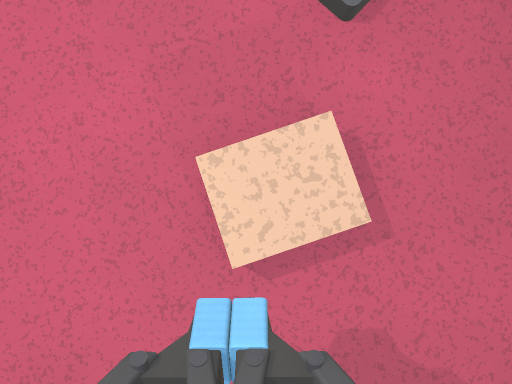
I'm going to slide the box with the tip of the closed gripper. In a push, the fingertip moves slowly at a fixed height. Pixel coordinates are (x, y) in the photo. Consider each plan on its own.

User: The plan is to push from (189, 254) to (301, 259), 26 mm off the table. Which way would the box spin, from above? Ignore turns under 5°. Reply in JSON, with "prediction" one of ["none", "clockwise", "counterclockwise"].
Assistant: {"prediction": "counterclockwise"}

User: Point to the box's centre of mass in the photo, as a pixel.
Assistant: (281, 191)

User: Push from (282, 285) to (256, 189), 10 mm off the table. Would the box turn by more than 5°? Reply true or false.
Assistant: true

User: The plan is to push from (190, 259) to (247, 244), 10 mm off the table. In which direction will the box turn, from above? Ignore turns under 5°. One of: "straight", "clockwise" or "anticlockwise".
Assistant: anticlockwise
